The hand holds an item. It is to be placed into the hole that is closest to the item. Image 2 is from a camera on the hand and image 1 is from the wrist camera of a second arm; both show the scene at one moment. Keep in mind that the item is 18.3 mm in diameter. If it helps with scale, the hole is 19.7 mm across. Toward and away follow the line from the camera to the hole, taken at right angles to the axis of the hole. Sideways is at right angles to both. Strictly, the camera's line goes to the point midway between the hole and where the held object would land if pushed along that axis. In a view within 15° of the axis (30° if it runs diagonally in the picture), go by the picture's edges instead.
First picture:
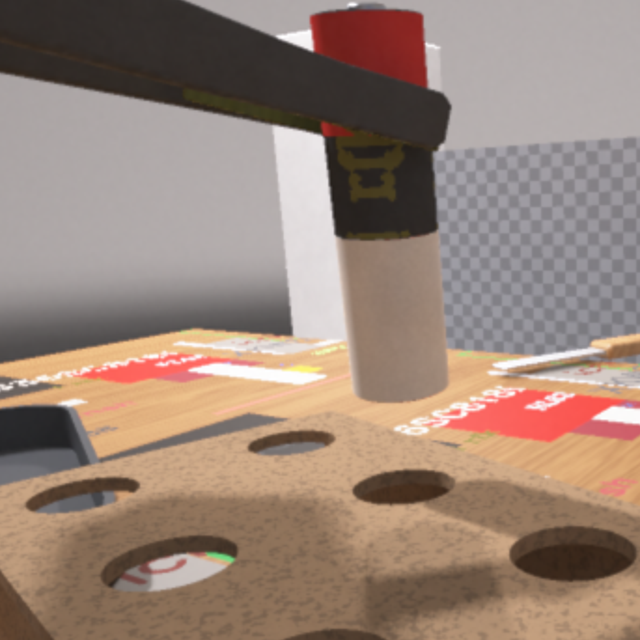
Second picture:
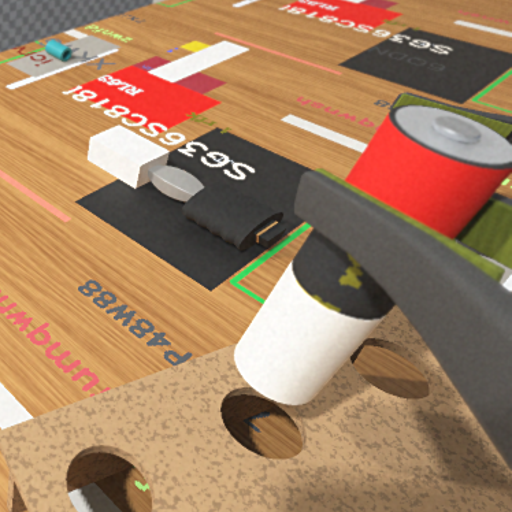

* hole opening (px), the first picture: [404, 486]
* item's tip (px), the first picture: [401, 387]
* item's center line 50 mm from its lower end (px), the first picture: [375, 110]
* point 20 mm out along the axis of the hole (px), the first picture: [397, 384]
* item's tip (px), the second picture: [274, 369]
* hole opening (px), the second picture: [262, 421]
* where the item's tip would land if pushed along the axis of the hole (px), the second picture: [251, 416]
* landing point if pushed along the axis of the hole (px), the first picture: [407, 481]

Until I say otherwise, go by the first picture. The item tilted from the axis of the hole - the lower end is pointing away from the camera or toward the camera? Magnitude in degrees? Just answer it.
away, 7°

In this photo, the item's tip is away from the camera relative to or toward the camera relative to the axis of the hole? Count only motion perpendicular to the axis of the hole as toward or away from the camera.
away

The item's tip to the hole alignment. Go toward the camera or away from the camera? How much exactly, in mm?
toward, 2.6 mm

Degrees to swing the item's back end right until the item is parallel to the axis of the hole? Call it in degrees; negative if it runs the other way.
1

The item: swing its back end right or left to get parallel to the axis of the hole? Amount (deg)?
right, 1°

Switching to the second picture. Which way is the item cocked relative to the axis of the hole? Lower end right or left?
left

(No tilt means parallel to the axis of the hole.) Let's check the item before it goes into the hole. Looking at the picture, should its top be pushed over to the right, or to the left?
Left
